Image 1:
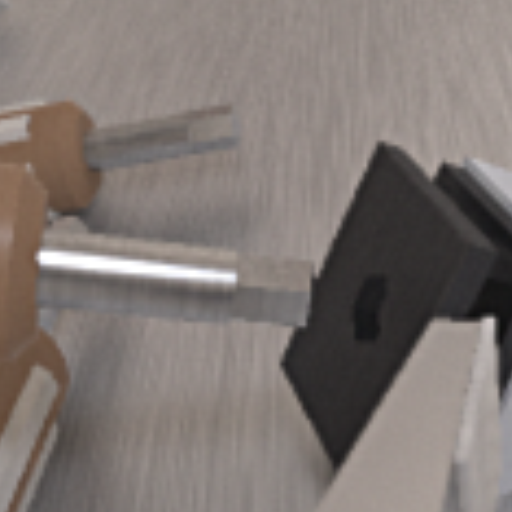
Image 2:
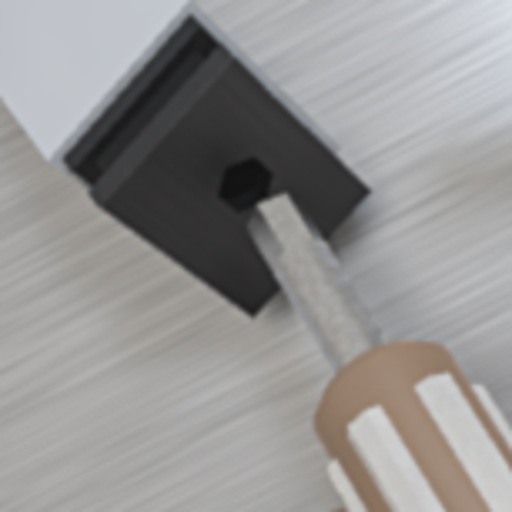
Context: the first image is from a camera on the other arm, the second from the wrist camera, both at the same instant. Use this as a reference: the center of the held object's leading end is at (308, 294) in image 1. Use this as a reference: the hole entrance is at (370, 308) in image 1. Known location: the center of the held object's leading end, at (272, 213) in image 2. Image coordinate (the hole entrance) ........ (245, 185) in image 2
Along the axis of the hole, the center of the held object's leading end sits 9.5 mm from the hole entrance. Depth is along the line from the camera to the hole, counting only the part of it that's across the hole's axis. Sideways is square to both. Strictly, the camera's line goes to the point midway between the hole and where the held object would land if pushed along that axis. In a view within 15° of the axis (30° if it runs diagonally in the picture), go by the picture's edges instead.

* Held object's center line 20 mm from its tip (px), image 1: (151, 279)
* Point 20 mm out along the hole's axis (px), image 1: (233, 277)
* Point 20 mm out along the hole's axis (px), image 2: (302, 249)
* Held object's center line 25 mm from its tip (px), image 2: (346, 333)
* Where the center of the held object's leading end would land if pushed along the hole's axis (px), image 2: (246, 184)
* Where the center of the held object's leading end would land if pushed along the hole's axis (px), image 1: (371, 308)

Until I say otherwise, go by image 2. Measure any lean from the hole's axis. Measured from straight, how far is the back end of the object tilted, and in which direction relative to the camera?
14°, away from the camera
